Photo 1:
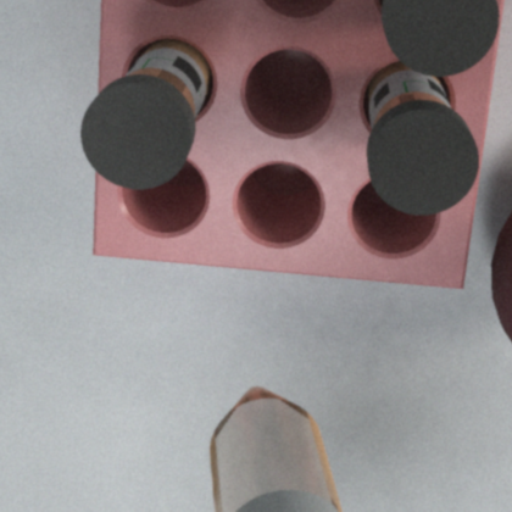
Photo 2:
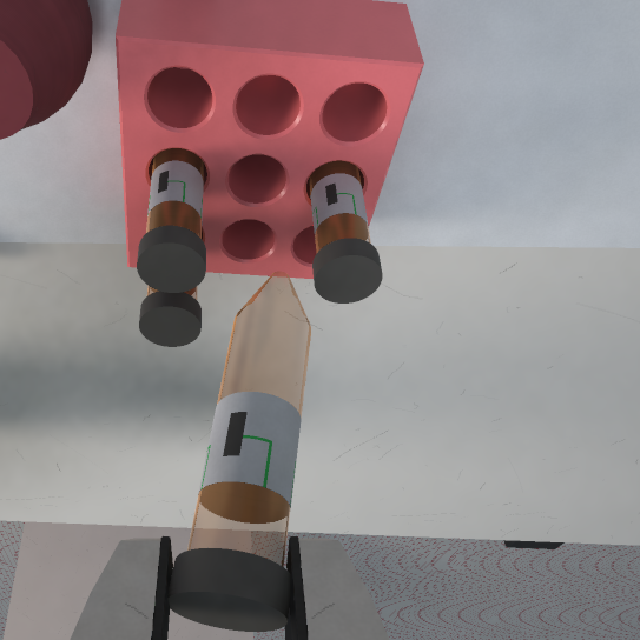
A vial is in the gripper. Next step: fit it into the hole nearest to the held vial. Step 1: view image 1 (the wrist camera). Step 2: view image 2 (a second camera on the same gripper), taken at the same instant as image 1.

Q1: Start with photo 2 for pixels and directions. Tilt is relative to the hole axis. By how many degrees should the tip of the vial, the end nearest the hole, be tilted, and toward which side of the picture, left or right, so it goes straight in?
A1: 9.0° to the left
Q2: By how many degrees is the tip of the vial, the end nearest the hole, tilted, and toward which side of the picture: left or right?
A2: 9.0° to the right
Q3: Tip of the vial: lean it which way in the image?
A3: Left
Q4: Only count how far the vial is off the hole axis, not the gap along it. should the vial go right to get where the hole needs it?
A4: no
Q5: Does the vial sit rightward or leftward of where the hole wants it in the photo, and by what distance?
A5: Rightward, 0.7 mm
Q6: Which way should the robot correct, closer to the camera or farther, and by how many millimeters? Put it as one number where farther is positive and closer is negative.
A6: +5.8 mm
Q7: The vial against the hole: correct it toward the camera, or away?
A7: away
